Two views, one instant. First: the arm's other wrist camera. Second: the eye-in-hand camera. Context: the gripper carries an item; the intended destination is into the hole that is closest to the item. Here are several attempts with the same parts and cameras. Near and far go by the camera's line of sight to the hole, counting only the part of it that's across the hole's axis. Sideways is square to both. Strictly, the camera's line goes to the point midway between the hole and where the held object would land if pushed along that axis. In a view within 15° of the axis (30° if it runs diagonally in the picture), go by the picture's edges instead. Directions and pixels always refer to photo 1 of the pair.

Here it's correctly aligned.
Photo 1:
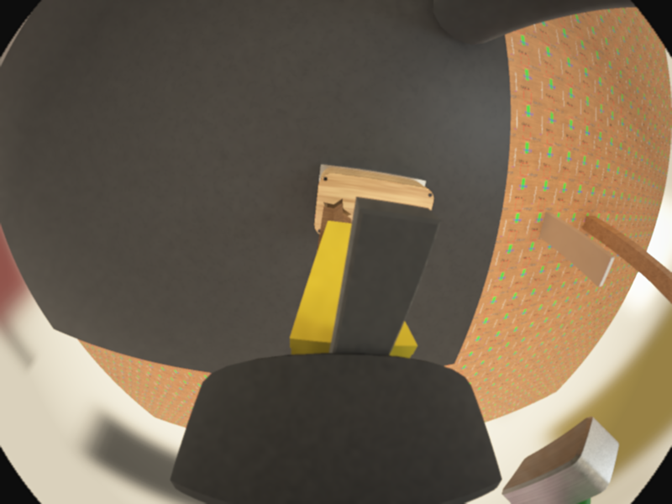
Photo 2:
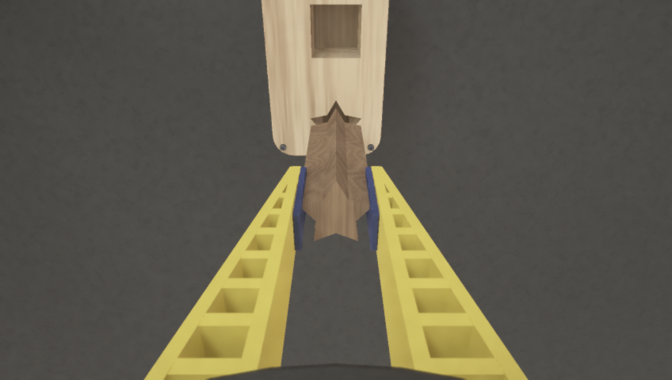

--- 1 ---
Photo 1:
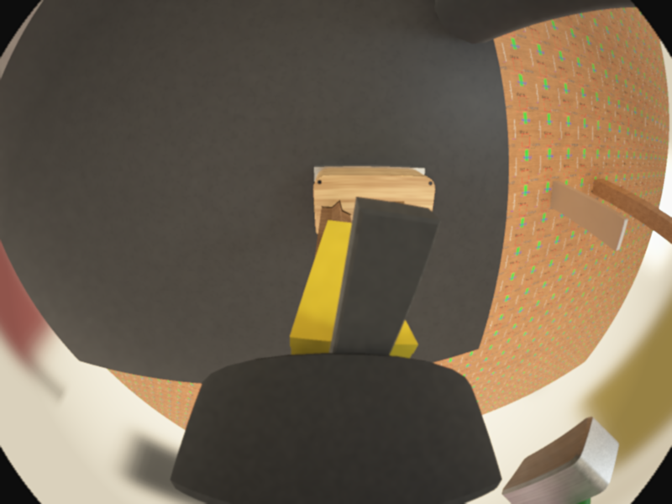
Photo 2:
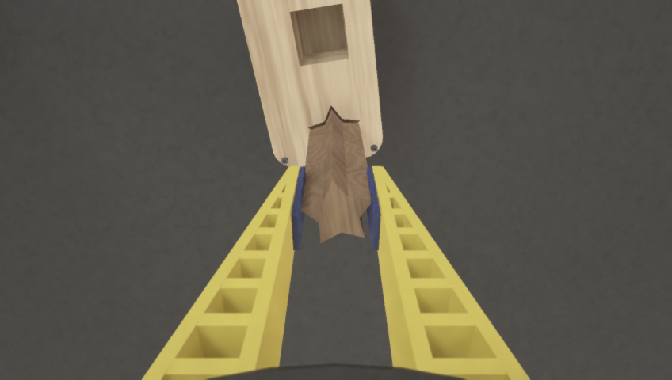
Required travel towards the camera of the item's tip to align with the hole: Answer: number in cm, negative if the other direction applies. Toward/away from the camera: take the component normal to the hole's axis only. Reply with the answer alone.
0.0

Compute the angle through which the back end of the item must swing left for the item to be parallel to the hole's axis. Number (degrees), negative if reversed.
0

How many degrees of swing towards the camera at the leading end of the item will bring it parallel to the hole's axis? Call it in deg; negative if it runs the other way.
0
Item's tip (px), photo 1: (334, 216)
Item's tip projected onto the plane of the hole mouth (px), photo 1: (334, 214)

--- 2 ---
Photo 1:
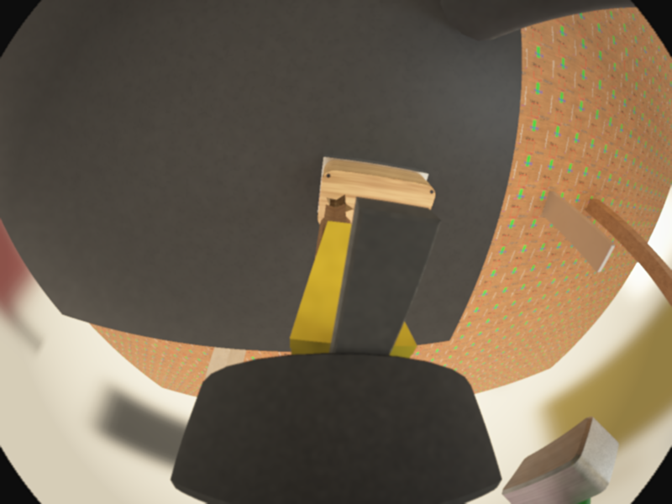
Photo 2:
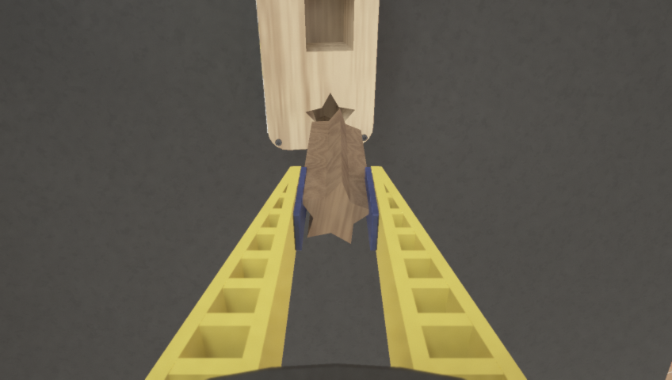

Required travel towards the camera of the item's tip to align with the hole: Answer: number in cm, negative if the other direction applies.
0.0

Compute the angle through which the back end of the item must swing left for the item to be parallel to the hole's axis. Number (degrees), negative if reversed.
0

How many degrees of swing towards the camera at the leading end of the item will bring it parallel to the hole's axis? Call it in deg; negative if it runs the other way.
9
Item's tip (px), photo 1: (335, 216)
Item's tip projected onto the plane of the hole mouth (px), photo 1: (335, 207)

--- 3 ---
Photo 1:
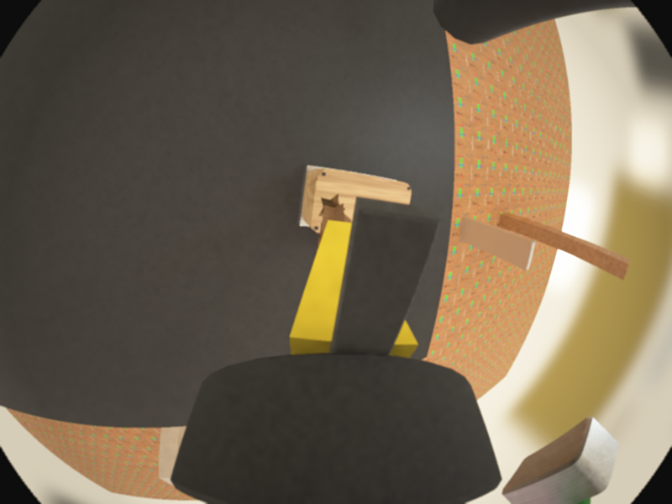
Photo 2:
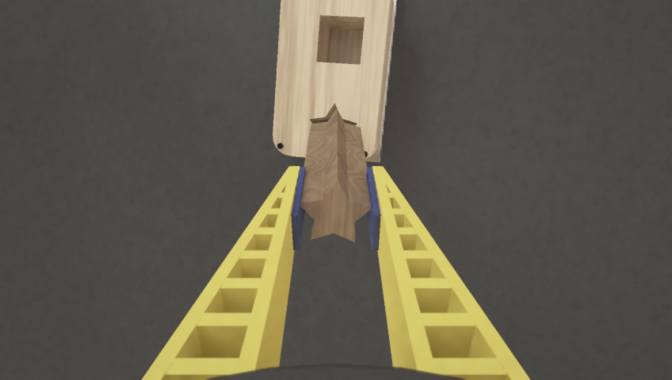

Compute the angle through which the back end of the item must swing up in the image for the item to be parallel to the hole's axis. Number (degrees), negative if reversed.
18

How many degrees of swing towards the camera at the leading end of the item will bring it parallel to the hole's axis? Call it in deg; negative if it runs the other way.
15
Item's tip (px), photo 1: (335, 216)
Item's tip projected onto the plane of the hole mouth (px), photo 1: (329, 212)
